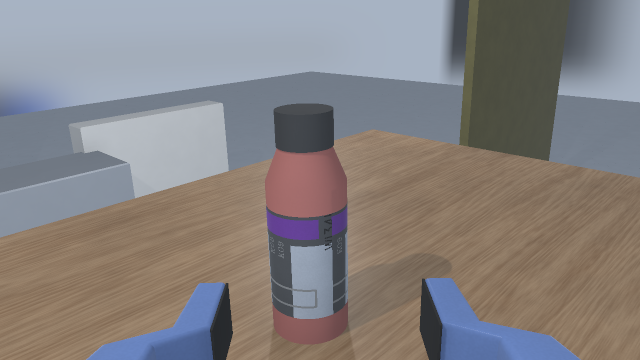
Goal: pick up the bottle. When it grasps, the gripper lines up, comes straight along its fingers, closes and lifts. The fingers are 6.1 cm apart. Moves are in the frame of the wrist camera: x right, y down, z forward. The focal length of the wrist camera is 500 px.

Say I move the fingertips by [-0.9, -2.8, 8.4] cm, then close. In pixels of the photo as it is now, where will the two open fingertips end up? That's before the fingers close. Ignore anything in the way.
[242, 206] and [367, 203]

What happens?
It's held firmly, and lifts cleanly.
